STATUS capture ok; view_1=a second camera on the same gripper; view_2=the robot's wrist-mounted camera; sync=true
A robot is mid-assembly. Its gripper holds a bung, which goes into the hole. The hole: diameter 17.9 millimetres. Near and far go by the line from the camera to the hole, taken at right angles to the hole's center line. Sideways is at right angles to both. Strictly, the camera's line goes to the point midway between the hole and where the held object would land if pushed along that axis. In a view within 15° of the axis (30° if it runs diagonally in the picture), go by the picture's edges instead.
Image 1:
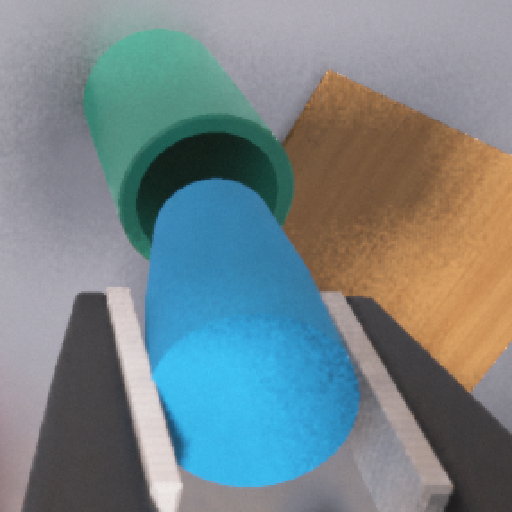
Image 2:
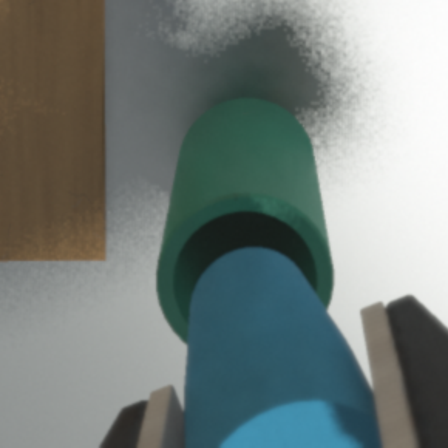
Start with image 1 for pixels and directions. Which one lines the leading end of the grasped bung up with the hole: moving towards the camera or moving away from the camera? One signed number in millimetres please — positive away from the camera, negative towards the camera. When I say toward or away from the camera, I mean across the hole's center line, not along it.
-0.1

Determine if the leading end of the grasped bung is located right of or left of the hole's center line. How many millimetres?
1.2 mm left

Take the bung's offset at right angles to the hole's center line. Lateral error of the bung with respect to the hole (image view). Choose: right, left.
Left

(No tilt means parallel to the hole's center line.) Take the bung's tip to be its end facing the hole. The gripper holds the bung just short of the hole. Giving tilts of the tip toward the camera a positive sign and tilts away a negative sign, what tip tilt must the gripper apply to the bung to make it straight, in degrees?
+4°

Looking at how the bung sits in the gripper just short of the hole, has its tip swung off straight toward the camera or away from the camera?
Its tip has swung 4° away from the camera.

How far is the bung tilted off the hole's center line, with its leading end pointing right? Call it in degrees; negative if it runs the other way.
6

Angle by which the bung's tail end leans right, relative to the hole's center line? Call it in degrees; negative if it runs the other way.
-6

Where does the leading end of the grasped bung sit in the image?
[213, 233]

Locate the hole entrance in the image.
[207, 198]

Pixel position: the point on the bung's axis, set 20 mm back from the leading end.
[232, 318]

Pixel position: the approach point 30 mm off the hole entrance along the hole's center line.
[273, 324]

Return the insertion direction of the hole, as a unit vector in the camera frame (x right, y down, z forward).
[-0.03, -0.47, 0.88]

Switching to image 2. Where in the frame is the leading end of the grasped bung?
[250, 307]

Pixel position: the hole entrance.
[245, 281]

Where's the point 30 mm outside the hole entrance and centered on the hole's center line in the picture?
[243, 440]

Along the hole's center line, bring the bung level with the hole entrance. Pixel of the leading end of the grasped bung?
[250, 272]

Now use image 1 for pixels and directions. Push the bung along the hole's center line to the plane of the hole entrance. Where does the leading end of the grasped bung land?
[198, 204]

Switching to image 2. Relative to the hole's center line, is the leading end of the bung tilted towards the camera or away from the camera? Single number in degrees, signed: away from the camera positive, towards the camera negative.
2

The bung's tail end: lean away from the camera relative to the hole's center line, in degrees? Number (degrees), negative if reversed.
-2
